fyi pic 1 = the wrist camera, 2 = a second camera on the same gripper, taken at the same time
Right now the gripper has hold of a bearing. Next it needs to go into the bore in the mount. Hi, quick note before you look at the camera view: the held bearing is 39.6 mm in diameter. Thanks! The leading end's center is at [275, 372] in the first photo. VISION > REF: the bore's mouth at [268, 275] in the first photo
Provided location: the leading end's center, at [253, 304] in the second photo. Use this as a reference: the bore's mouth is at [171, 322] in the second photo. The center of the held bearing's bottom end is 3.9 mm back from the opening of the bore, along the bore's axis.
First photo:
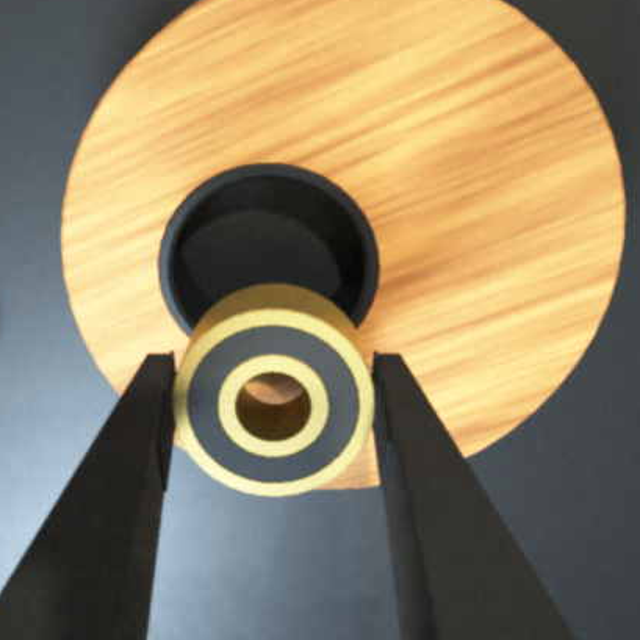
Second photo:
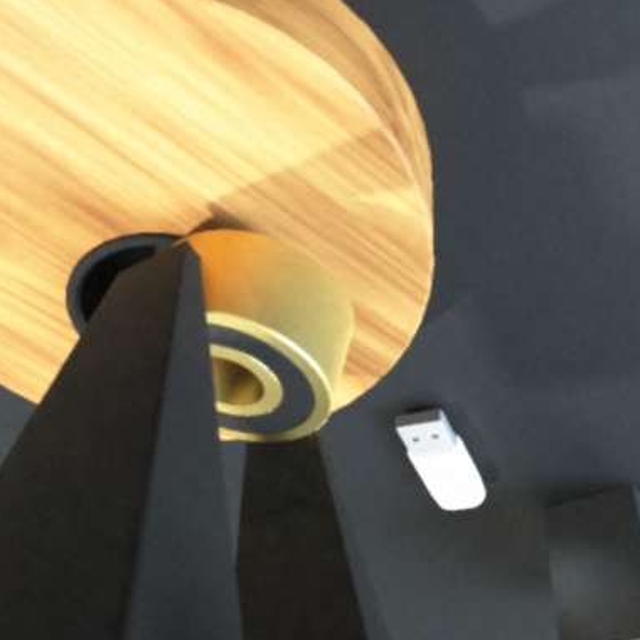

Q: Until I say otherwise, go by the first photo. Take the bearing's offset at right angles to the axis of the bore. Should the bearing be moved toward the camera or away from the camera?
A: toward the camera
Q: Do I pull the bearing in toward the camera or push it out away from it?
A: Pull it in toward the camera, 21 mm.
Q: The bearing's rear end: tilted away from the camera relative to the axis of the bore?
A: No
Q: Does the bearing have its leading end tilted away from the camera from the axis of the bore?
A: Yes
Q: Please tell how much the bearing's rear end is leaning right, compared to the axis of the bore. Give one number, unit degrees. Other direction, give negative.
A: -1
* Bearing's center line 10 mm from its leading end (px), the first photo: [274, 389]
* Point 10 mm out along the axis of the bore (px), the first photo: [268, 295]
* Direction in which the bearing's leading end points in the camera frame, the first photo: [0.02, -0.34, 0.94]
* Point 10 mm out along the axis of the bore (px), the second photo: [161, 357]
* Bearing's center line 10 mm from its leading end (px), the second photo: [238, 344]
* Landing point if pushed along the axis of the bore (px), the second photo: [255, 290]
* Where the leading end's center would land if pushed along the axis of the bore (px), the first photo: [275, 362]
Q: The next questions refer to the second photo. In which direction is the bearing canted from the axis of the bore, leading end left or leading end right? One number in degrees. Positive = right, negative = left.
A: 7
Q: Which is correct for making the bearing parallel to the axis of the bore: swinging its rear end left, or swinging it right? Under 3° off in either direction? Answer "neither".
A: Right
